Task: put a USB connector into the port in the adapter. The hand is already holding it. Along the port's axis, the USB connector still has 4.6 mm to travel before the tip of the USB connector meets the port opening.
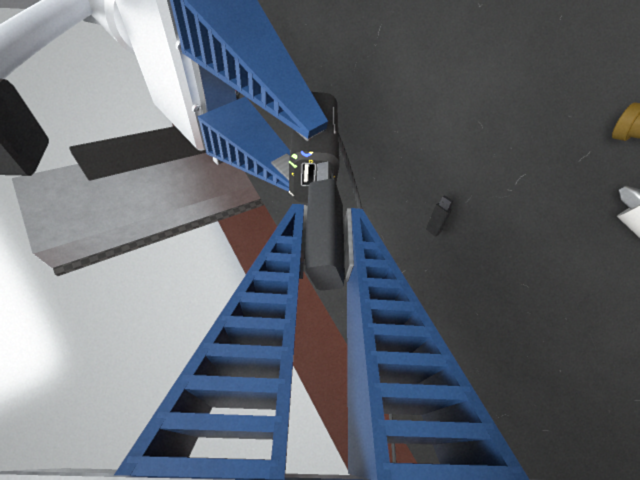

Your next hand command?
Tilt the USB connector's tail end 2° away from the viewer, pivoting on its tip. Turn it 20° clockwise, as seen from its tail end. Move the USB connector 7.6 mm to the left and 5.6 mm away from the viewer. Then push it straight in.

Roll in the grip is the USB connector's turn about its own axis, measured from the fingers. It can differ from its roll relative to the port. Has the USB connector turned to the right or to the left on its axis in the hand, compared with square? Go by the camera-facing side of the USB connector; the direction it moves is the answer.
left

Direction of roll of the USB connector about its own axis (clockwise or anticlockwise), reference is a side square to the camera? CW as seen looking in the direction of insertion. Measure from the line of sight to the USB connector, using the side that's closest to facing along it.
anticlockwise

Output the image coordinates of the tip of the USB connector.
(326, 173)

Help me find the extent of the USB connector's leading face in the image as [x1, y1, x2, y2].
[317, 161, 335, 185]

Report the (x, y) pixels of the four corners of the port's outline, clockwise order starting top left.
(302, 163), (315, 164), (313, 185), (301, 184)

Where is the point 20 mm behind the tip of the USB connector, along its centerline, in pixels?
(326, 211)

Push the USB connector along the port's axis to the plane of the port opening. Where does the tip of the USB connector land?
(326, 165)

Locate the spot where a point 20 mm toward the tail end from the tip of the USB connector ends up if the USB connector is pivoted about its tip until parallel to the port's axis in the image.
(326, 212)
